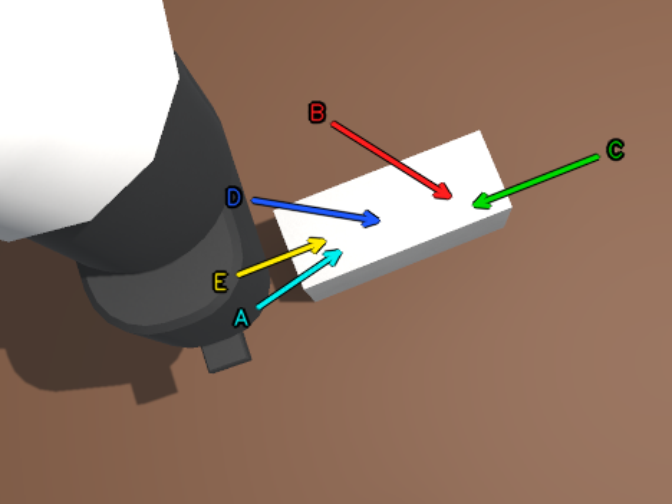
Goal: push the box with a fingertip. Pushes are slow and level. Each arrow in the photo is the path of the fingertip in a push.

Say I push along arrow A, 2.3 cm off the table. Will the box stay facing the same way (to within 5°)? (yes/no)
yes
